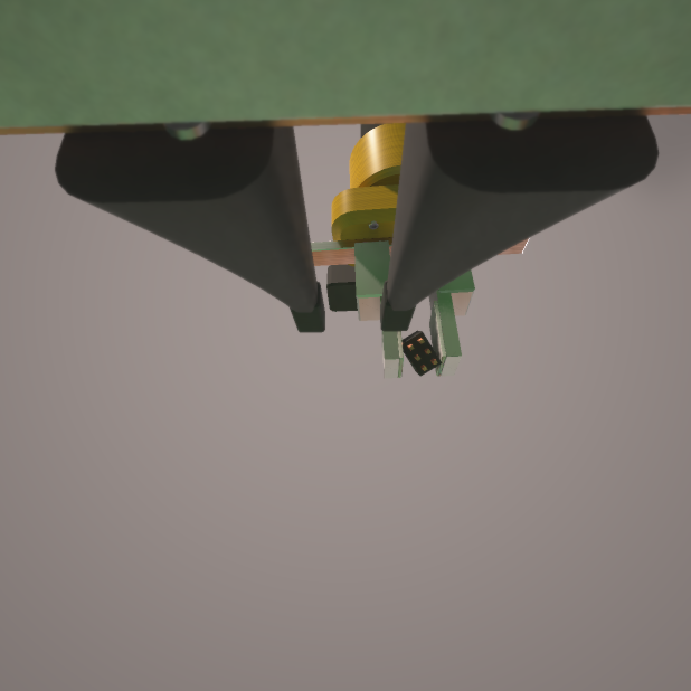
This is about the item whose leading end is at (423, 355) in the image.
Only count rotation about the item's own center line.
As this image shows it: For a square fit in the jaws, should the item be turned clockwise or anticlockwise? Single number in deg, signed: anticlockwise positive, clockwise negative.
-29
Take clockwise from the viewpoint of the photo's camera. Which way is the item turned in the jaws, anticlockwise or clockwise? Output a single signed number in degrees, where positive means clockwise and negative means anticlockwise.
-29
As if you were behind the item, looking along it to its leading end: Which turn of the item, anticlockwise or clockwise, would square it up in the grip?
Anticlockwise
